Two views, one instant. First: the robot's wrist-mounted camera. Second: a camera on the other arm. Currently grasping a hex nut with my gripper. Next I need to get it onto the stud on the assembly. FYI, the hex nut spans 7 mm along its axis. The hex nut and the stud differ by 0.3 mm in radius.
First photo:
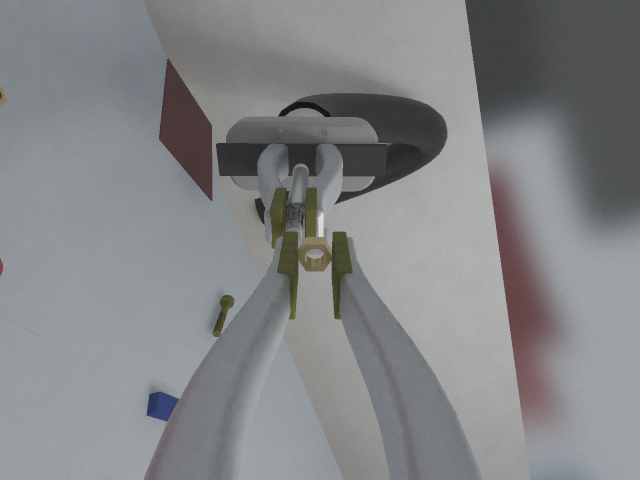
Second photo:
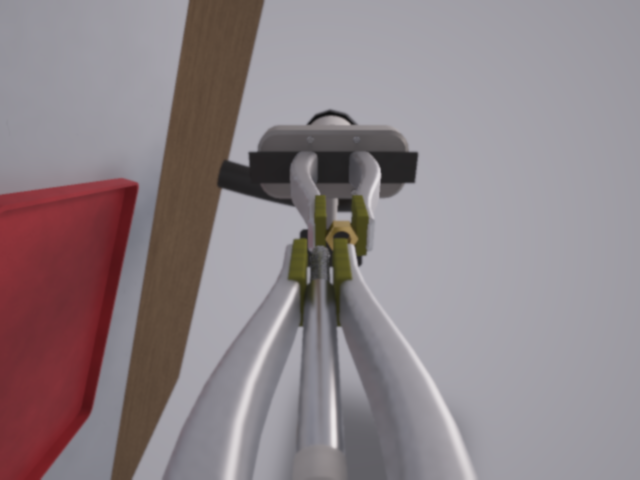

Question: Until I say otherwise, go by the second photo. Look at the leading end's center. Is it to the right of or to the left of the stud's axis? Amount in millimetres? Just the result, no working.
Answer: 9.9 mm right
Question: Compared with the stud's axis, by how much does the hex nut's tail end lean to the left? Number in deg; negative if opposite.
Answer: 0
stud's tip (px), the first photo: (293, 235)
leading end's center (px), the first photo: (315, 250)
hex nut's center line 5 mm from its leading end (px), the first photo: (315, 255)
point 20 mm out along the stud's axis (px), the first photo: (290, 257)
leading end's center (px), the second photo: (341, 239)
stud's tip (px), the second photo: (320, 253)
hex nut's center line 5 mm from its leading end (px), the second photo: (341, 234)
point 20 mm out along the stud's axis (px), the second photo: (320, 233)
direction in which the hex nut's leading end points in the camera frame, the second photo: [0.00, 0.44, -0.90]
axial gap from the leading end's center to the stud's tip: 11.2 mm
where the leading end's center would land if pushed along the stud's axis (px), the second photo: (343, 251)
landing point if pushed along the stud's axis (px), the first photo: (315, 238)
